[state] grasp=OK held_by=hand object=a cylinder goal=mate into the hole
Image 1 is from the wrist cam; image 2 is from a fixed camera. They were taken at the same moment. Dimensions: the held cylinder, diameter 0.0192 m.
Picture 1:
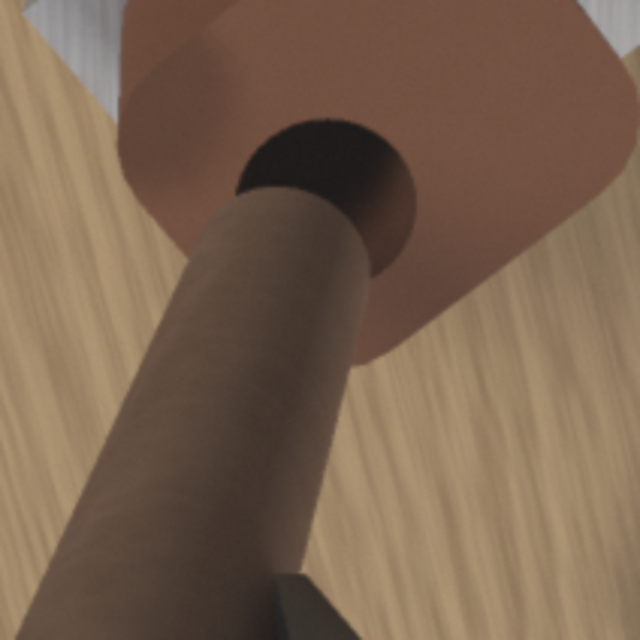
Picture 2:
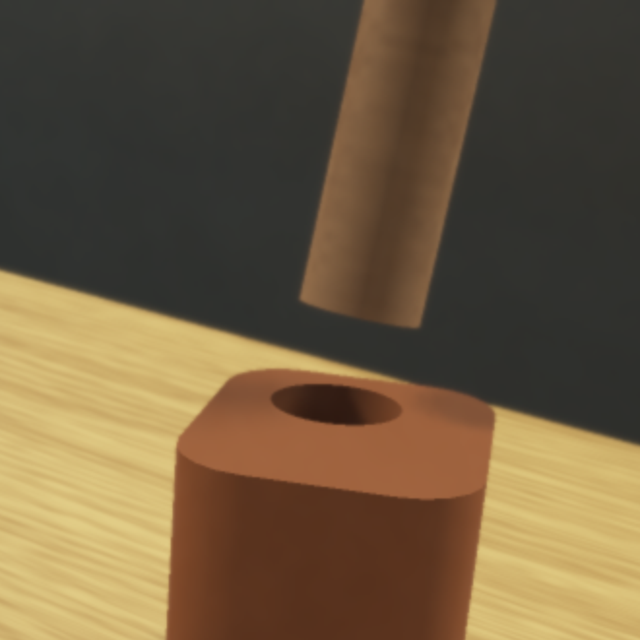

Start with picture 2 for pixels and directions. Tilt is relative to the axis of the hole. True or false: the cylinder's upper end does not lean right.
false

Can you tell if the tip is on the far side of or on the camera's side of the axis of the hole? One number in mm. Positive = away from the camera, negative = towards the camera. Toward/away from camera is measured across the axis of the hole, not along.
+6.0

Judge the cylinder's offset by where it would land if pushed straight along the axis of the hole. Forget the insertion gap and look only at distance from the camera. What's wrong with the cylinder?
Too far from the camera.

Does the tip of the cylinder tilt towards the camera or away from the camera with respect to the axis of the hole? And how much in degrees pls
Towards, 8 deg

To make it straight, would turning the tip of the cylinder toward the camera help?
No
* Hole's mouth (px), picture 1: (325, 205)
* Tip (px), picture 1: (281, 271)
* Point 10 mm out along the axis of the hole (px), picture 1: (332, 236)
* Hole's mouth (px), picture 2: (336, 403)
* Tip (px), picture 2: (359, 312)
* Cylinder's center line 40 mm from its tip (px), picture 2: (418, 53)
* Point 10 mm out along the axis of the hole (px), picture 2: (342, 341)
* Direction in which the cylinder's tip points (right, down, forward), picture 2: [-0.22, 0.95, 0.20]
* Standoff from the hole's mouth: 13.4 mm
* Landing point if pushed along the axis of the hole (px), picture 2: (351, 393)
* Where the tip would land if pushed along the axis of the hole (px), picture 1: (274, 229)

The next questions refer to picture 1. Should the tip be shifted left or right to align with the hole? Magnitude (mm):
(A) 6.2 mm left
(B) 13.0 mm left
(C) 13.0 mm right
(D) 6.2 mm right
D

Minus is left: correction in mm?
6.2 mm
